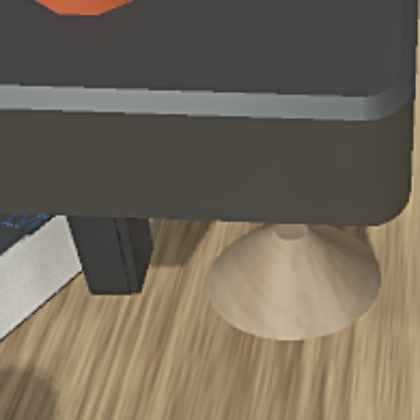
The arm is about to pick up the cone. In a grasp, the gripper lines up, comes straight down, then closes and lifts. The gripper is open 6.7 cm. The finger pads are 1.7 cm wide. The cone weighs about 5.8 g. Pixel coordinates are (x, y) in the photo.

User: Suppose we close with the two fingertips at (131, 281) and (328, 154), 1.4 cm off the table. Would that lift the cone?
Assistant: No
